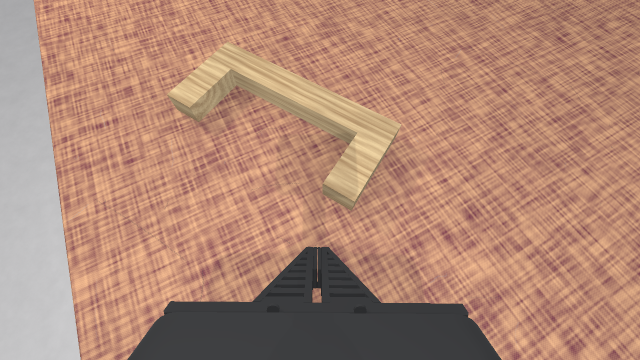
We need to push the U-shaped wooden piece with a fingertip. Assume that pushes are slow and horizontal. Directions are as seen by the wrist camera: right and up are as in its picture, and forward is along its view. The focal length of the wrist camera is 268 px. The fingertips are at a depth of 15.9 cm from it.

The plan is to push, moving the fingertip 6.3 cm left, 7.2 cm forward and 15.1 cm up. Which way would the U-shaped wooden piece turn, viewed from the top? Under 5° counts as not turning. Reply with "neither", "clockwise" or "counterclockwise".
clockwise

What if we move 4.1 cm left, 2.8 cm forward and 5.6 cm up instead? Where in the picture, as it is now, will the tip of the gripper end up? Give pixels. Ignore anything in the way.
(259, 164)

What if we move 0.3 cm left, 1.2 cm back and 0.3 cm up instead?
(311, 257)

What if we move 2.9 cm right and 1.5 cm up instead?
(366, 230)

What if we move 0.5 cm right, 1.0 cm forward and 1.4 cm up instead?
(325, 229)
